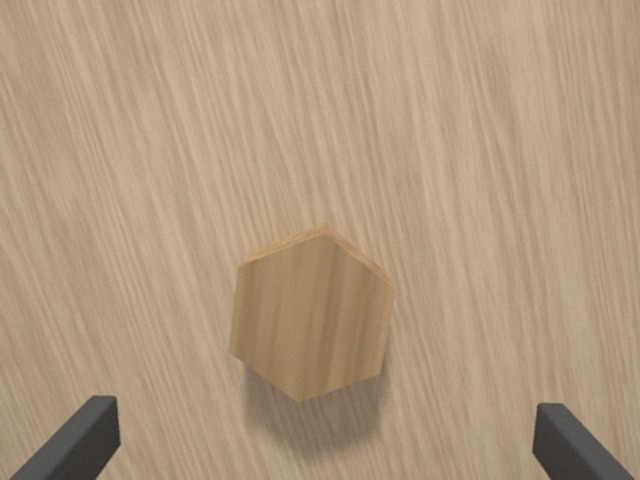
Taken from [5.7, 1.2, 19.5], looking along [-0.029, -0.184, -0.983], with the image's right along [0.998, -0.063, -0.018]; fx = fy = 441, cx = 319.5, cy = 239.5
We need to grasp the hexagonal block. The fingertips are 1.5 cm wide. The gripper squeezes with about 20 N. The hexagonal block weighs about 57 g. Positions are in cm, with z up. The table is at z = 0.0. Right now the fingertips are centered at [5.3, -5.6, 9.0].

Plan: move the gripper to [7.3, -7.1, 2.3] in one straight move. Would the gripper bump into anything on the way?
Yes.

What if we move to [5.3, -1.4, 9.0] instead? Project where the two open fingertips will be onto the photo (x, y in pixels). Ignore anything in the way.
[94, 265] and [537, 270]

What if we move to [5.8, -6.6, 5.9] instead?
[182, 391] and [505, 396]

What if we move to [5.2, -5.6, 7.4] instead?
[142, 389] and [507, 395]

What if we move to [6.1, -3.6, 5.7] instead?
[183, 303] and [515, 307]

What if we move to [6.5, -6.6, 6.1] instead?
[202, 392] and [530, 397]

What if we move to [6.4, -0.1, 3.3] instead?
[202, 190] and [497, 193]
